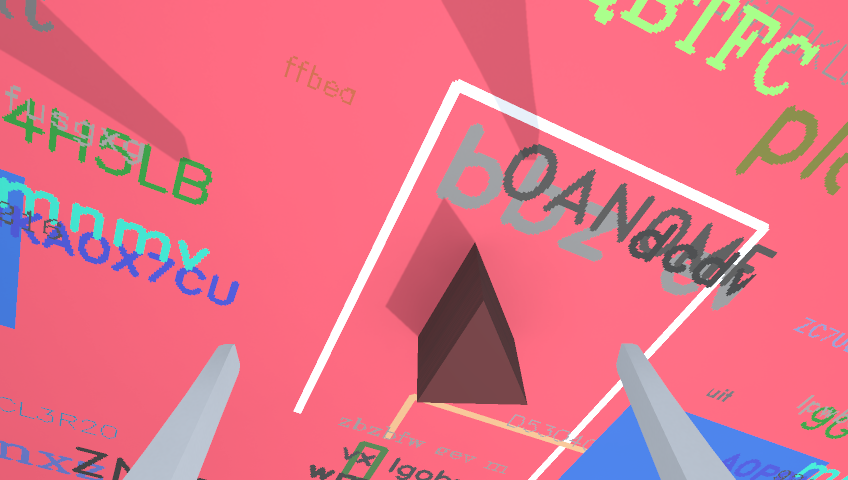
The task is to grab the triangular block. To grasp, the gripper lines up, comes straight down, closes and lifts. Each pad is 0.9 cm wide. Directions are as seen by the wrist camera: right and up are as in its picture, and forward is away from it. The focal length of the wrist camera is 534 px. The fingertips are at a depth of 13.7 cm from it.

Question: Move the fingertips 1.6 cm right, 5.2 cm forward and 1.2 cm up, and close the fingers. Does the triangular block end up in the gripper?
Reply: Yes.

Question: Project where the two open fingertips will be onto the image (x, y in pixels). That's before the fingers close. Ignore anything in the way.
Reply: (333, 290) and (609, 289)

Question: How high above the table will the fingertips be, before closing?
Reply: 0.8 cm

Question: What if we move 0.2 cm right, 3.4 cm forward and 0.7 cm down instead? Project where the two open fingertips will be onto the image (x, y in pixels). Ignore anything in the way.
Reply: (281, 354) and (587, 353)

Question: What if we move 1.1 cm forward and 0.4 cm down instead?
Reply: (250, 360) and (604, 359)

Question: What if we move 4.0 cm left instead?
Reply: (81, 354) and (461, 354)

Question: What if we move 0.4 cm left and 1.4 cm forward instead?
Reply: (240, 344) and (585, 343)

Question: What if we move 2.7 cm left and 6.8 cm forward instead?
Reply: (228, 316) and (483, 316)

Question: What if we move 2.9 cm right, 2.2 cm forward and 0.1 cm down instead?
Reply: (359, 343) and (688, 343)
